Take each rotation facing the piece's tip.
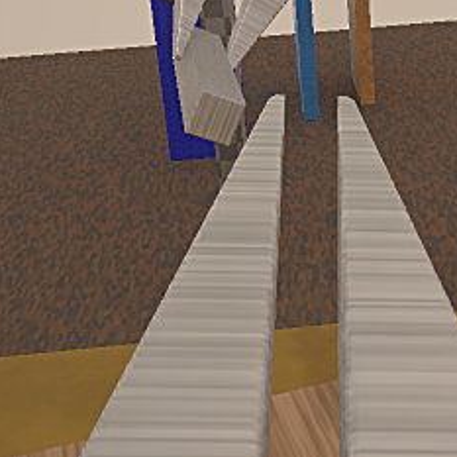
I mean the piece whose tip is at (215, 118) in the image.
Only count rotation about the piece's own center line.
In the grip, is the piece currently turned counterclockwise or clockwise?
Counterclockwise
